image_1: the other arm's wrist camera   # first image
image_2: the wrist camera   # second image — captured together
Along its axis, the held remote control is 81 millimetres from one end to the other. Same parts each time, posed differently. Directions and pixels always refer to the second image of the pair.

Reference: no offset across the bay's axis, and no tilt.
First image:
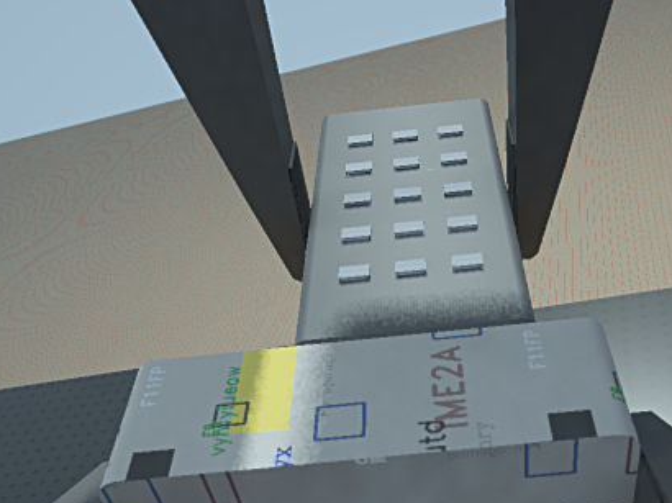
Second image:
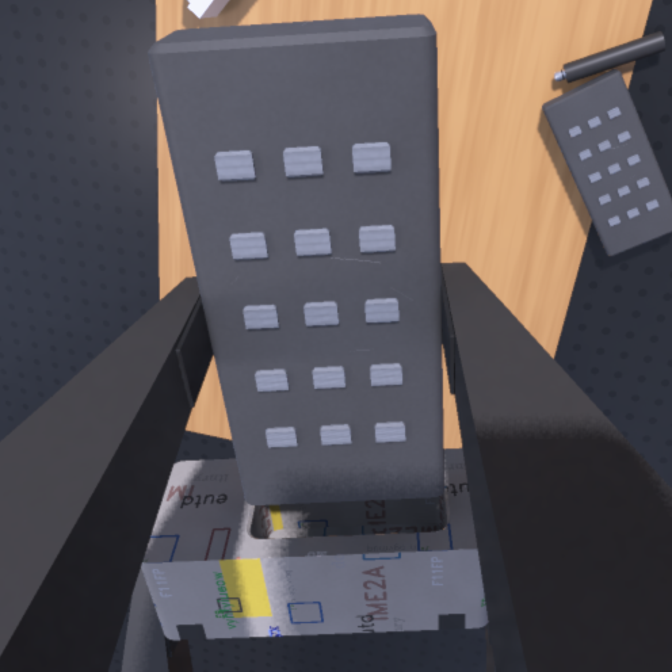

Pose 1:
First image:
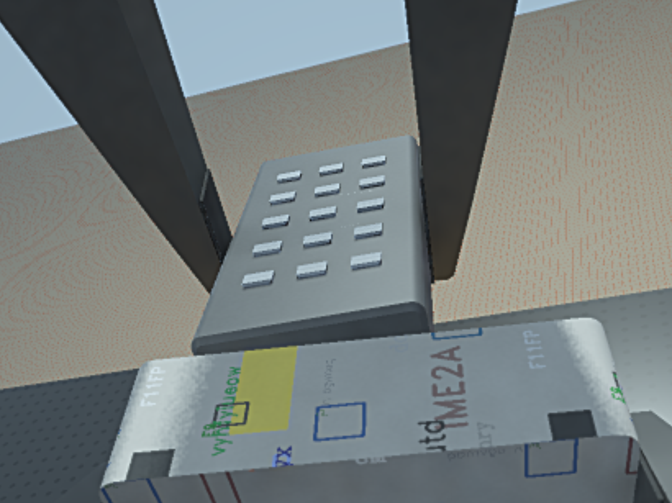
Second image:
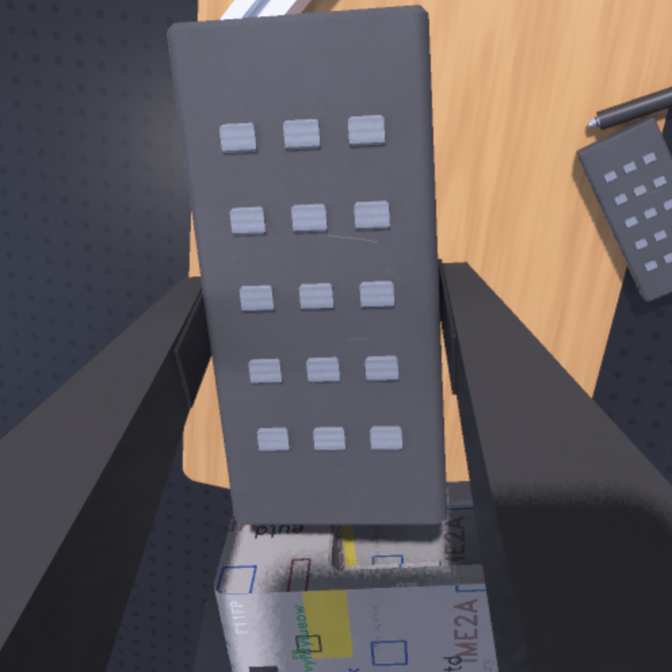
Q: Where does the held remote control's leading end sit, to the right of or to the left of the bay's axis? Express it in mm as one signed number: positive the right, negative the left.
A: -16
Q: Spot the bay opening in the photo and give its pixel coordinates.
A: (433, 532)
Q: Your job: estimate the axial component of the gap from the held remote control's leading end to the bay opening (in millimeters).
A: 9

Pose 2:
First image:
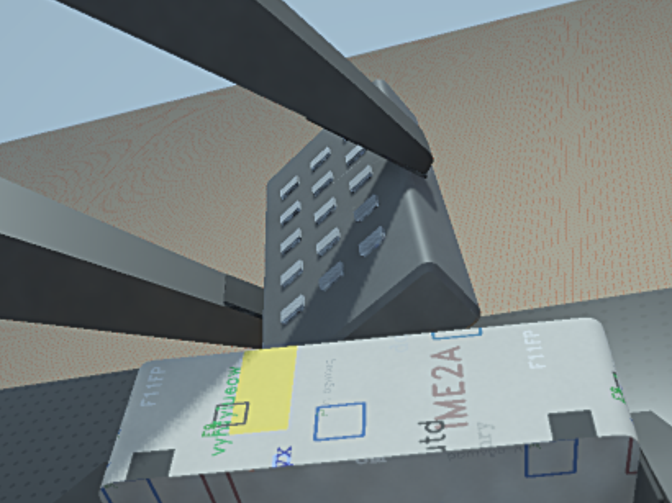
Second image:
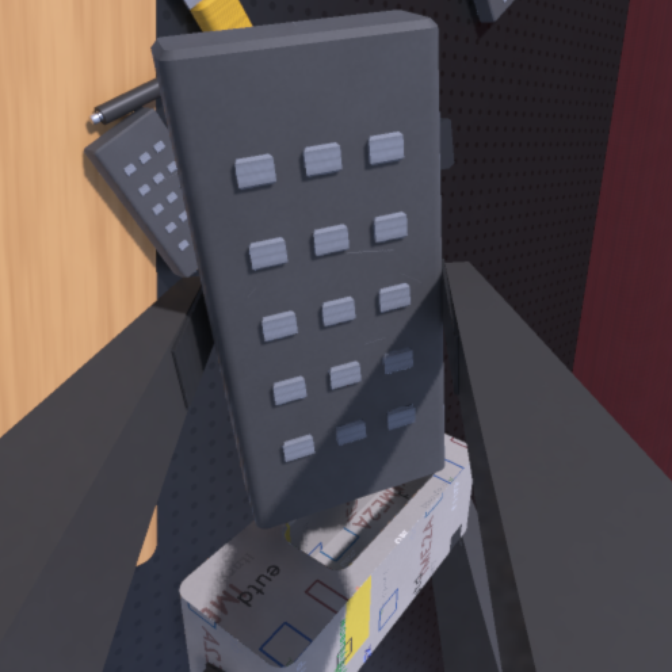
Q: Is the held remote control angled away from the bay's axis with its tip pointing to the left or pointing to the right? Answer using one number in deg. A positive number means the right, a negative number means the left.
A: 5
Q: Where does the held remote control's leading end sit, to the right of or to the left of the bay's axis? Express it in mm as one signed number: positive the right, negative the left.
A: -5
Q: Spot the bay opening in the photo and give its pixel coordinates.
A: (368, 494)
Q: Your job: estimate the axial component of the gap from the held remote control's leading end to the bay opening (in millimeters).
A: 10

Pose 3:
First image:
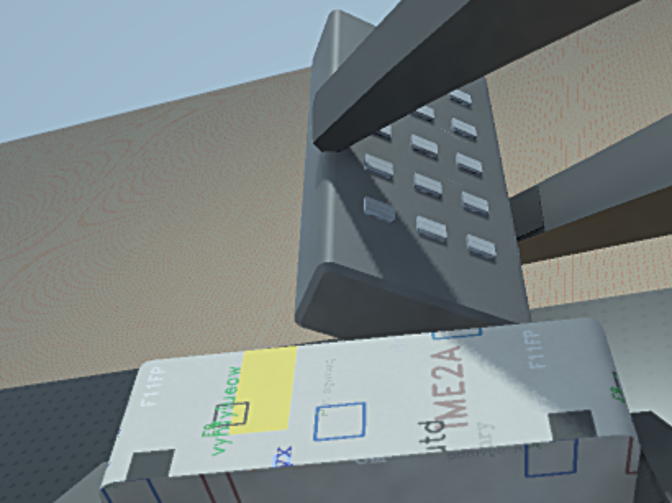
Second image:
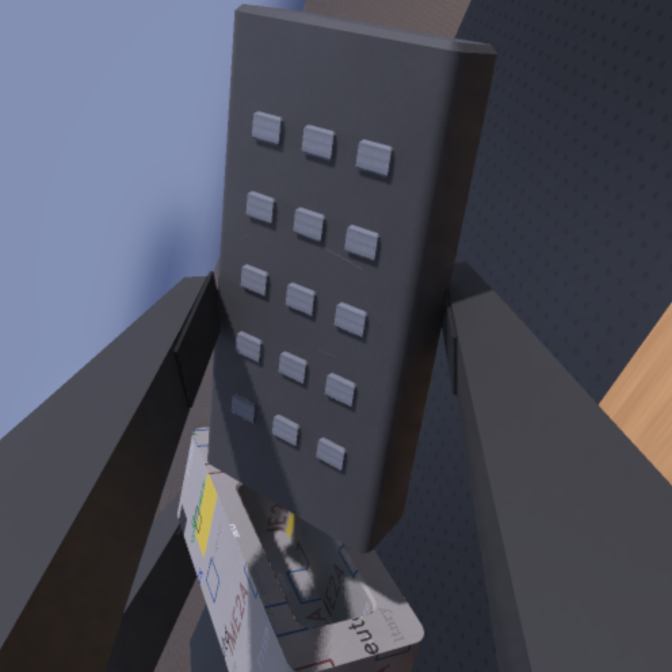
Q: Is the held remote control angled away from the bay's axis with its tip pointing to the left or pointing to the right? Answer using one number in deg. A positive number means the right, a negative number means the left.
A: 6
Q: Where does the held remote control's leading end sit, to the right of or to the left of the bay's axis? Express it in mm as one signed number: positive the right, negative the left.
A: -2
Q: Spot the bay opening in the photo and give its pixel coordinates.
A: (300, 540)
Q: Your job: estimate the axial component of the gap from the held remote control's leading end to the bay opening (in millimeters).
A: 13
